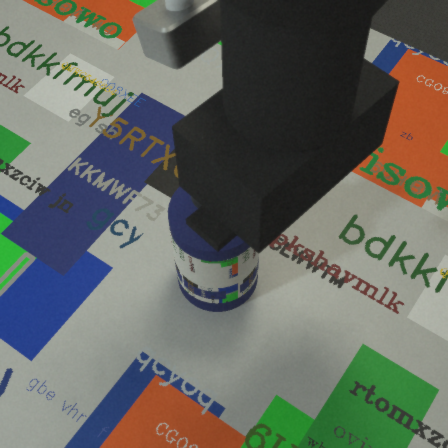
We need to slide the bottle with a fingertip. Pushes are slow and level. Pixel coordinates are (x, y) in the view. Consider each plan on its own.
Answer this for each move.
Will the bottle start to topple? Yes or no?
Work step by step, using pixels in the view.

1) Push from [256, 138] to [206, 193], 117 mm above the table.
Center of mass: [215, 239]
The push is 117 mm up, and the edge of the base is 30 mm past the center of mass.
Tipping takes table friction over about 0.3, and most tables have more.
Answer: Yes

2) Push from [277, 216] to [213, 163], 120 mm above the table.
Center of mass: [215, 239]
The push is 120 mm up, and the edge of the base is 30 mm past the center of mass.
Tipping takes table friction over about 0.2, and most tables have more.
Answer: Yes
